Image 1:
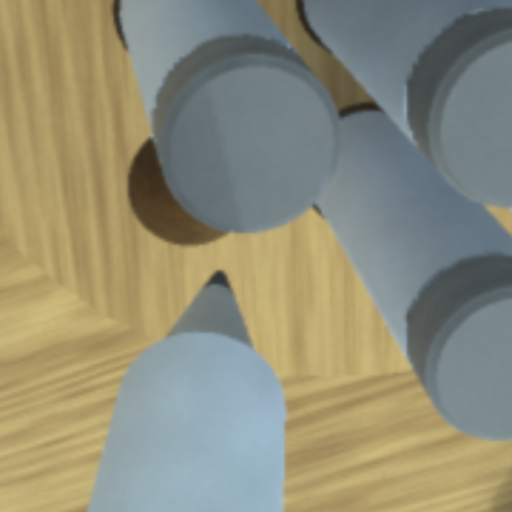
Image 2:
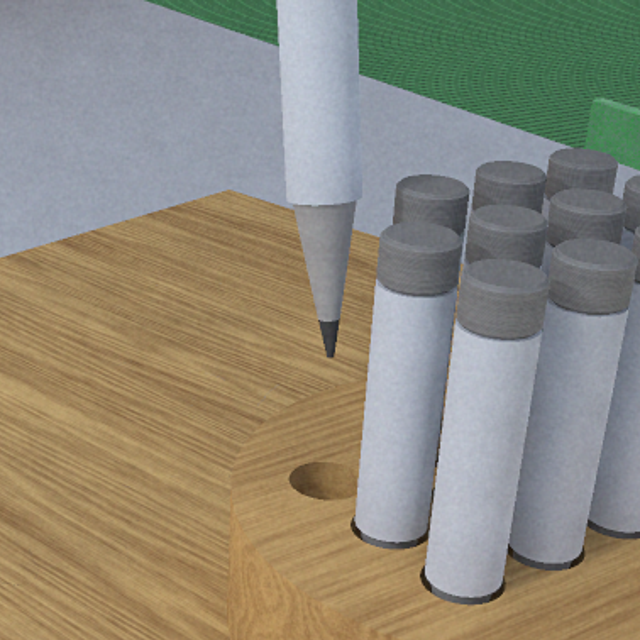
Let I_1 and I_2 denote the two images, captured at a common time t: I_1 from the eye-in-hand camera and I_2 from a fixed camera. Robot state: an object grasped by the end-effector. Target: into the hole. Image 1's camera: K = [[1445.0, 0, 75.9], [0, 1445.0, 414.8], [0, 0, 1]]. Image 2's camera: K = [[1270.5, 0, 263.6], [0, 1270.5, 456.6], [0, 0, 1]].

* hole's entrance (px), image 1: (192, 184)
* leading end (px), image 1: (219, 276)
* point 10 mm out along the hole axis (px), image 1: (198, 203)
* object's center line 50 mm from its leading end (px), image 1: (194, 451)
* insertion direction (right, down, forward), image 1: [-0.03, -0.43, 0.90]
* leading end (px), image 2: (330, 356)
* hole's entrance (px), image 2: (326, 480)
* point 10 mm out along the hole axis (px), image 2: (329, 448)
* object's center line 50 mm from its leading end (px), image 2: (322, 157)
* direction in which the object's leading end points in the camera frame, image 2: [0.06, 0.93, 0.37]
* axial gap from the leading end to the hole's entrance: 0.0370 m
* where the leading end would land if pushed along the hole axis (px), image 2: (321, 482)
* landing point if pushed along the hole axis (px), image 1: (192, 194)
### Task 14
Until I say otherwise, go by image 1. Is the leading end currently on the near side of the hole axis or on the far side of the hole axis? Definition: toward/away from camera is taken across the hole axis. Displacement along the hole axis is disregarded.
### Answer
far side
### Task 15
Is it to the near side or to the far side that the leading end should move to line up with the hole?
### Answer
near side
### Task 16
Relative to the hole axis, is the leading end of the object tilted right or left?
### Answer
right
